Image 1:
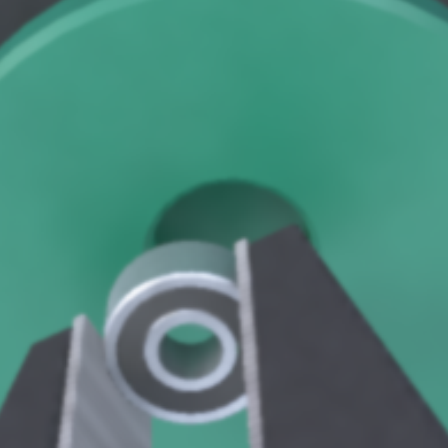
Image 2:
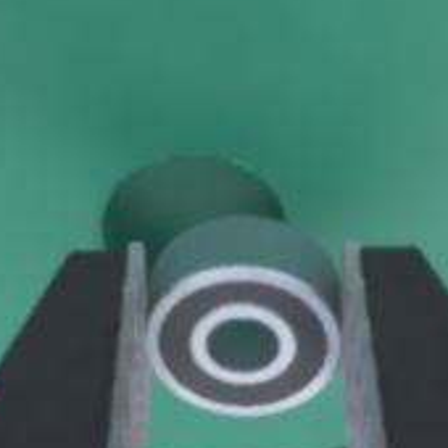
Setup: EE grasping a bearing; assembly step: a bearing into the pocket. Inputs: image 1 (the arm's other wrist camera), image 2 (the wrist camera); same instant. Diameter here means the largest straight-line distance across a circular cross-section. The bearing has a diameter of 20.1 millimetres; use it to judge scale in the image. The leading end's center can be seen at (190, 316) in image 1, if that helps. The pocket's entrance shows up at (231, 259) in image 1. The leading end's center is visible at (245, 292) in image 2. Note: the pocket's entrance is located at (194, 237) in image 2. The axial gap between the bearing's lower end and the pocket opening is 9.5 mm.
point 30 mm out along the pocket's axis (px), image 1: (232, 396)
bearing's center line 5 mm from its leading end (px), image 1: (190, 337)
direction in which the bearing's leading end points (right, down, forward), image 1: [0.03, -0.44, 0.90]
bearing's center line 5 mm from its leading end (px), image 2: (243, 323)
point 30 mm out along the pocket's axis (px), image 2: (187, 431)
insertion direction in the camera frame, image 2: [0.02, -0.59, 0.81]
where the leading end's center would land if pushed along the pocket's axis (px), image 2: (244, 236)
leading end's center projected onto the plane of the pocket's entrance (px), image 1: (192, 277)
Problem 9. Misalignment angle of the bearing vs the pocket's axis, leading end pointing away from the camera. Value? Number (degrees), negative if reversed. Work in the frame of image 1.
2
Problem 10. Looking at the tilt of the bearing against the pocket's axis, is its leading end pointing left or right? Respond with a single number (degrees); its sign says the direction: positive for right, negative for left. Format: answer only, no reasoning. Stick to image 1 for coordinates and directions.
-2
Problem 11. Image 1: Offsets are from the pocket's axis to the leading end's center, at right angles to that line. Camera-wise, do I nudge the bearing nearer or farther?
nearer
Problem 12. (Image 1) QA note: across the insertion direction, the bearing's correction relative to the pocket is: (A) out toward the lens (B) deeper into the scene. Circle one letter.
A
